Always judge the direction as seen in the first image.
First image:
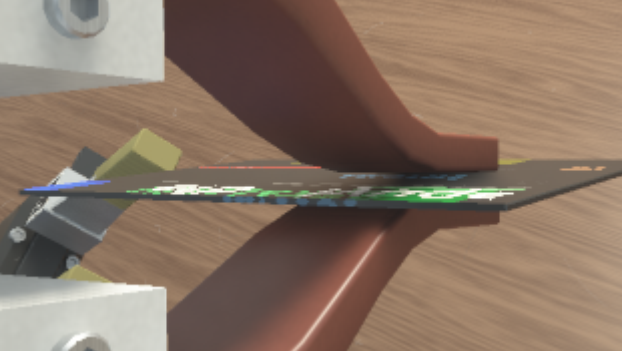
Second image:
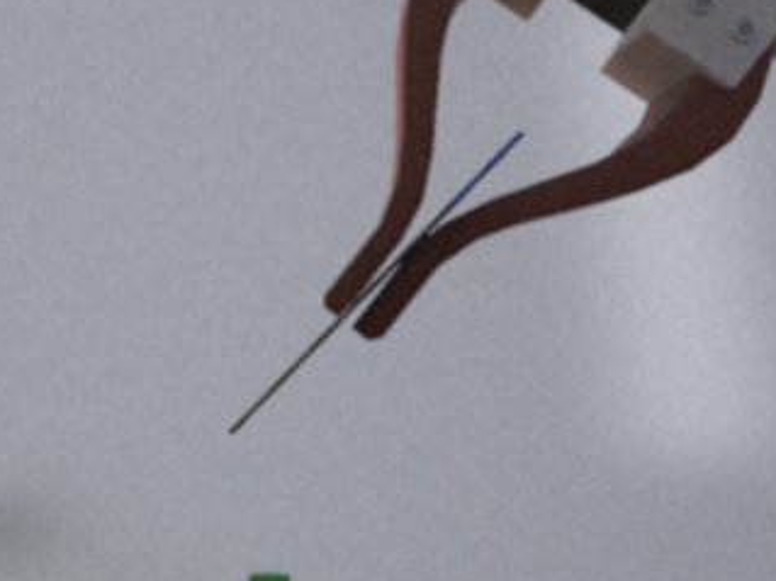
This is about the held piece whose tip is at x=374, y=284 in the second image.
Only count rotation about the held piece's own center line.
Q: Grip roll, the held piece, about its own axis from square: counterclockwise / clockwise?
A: counterclockwise
